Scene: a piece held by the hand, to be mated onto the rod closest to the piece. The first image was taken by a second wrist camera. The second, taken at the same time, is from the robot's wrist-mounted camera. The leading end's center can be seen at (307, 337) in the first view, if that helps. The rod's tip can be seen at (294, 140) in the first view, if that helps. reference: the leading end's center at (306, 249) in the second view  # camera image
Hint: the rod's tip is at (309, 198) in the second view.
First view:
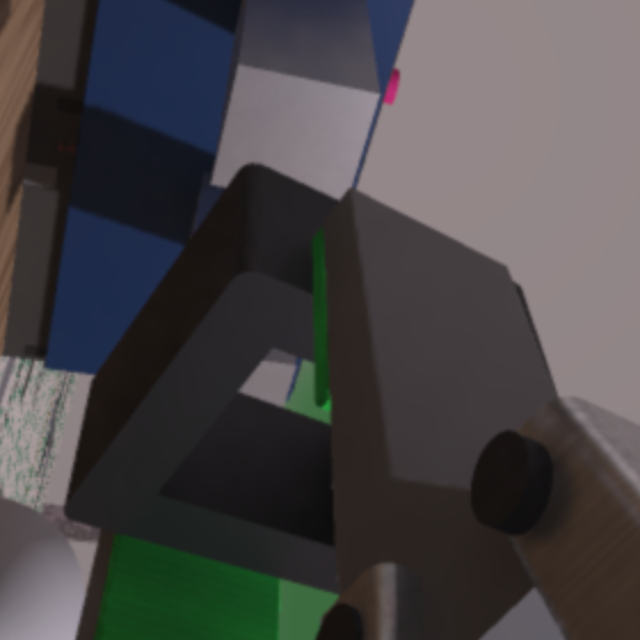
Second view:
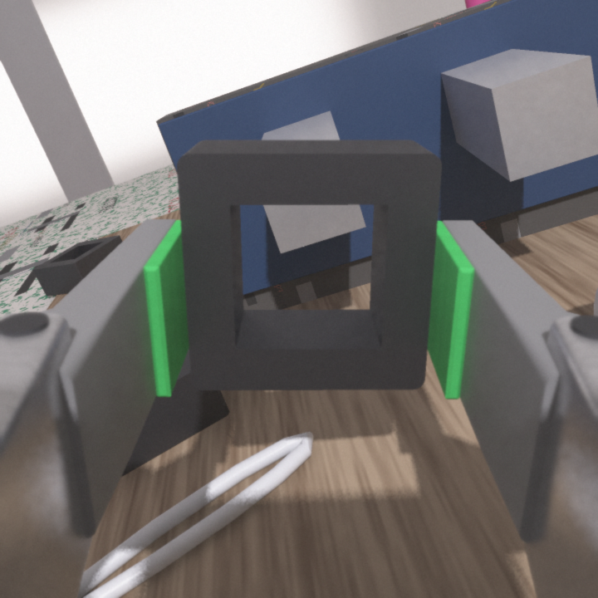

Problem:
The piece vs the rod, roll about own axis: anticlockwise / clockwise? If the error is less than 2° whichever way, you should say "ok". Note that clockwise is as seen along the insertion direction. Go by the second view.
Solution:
clockwise

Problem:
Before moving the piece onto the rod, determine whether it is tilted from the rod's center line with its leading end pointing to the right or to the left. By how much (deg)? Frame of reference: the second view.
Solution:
left, 1°

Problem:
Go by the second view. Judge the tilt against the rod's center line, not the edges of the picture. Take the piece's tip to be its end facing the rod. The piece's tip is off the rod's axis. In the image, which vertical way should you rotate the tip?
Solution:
Up

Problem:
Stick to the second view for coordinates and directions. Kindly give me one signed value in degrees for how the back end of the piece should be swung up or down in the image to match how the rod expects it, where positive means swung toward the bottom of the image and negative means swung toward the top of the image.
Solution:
+2°

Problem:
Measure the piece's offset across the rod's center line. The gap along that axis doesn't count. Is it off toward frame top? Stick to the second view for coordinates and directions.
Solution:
Yes

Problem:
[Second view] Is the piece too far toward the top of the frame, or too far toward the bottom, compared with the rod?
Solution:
Too far toward the top
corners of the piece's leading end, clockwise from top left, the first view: (247, 155), (528, 287), (354, 477), (85, 387)
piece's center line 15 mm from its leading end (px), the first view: (312, 437)
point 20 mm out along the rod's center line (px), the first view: (292, 211)
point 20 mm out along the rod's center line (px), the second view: (309, 220)
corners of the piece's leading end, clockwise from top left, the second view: (193, 139), (420, 139), (406, 345), (205, 346)
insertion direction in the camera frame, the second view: [0.01, -0.39, 0.92]
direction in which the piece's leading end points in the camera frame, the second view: [-0.01, -0.35, 0.94]
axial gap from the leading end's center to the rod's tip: 46 mm
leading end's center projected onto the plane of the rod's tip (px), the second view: (305, 190)
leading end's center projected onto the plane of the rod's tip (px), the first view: (307, 141)

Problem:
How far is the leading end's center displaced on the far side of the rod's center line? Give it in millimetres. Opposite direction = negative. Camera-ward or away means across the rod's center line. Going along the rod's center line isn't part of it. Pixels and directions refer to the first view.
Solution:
0

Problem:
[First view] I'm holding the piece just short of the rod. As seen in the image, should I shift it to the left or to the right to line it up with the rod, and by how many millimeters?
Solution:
To the left, 2 mm

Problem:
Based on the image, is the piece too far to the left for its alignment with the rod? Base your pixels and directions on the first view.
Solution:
No
